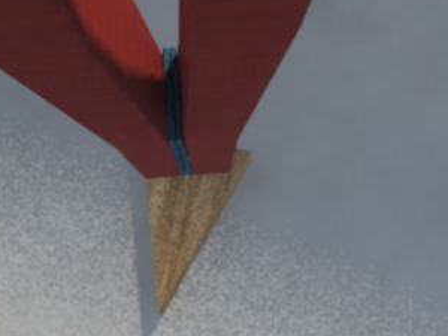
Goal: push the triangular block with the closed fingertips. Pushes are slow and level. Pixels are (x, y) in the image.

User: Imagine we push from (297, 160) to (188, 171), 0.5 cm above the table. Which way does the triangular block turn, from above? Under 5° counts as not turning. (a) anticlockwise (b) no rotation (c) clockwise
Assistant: a

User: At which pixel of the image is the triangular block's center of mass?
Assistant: (185, 201)

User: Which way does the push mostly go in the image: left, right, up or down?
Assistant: left
